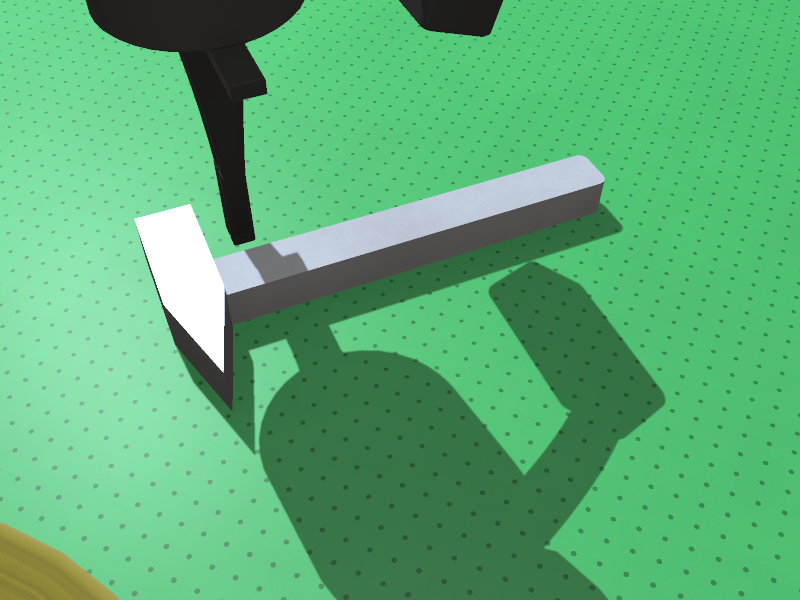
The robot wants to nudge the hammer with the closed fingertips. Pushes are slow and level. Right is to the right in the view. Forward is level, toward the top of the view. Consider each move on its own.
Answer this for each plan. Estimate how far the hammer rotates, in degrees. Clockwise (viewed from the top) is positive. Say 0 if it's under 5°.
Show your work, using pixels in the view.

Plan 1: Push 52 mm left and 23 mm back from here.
Center of mass: [217, 283]
Path: [240, 233] to [107, 270]
Looking along the push, its line passes 27 mm right of the center of mass.
Pushing on the right turns it counterclockwise.
Answer: -47

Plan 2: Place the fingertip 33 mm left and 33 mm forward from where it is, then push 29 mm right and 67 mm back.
Center of mass: [217, 283]
Path: [176, 183] to [220, 291]
The line of the push goes through the center of mass.
That leaves almost no lever to turn it.
Answer: 0

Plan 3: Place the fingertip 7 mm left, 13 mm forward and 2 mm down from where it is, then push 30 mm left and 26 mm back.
Center of mass: [217, 283]
Path: [229, 216] to [149, 256]
Looking along the push, its line passes 35 mm right of the center of mass.
Pushing on the right turns it counterclockwise.
Answer: -29

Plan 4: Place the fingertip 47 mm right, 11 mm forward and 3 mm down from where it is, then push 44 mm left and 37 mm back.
Center of mass: [217, 283]
Path: [351, 221] to [240, 281]
Looking along the push, its line passes 1 mm left of the center of mass.
The fingertip meets that side 74° from head-on, so it slides along it, and the force ends up left of the center of mass.
That turns it clockwise.
Answer: 22

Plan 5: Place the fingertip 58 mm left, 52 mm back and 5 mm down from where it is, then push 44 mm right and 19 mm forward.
Center of mass: [217, 283]
Path: [76, 333] to [197, 297]
Looking along the push, its line passes 2 mm left of the center of mass.
That leaves almost no lever to turn it.
Answer: 0

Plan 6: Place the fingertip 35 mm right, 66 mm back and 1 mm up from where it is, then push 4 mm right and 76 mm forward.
Center of mass: [217, 283]
Path: [310, 354] to [331, 217]
Looking along the push, its line passes 42 mm right of the center of mass.
Pushing on the right turns it counterclockwise.
Answer: -33
